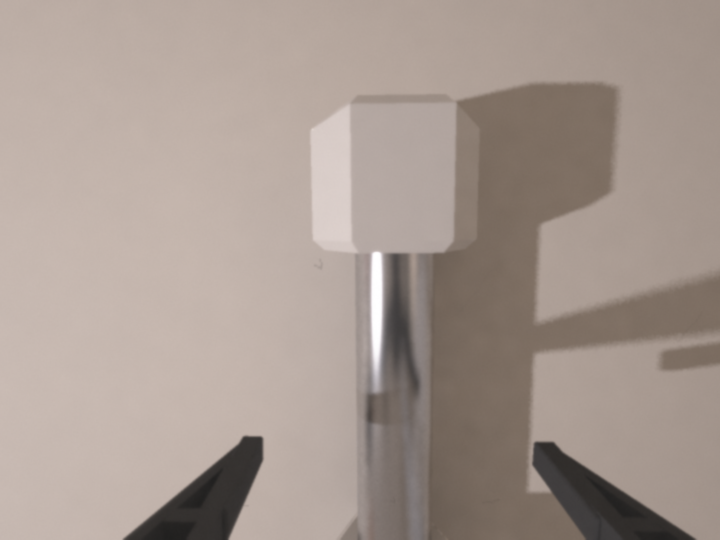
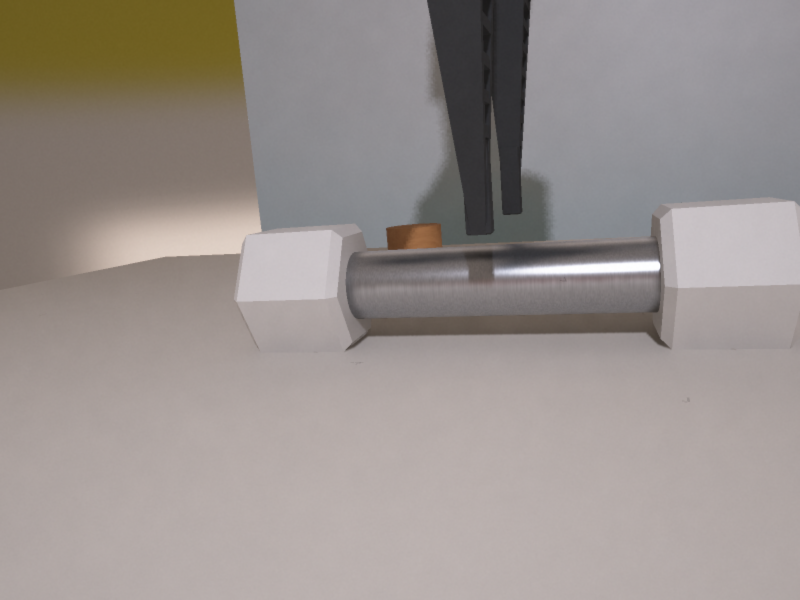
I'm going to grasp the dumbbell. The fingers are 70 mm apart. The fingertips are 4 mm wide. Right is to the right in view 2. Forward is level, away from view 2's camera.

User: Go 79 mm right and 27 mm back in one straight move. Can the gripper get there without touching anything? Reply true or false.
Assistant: true
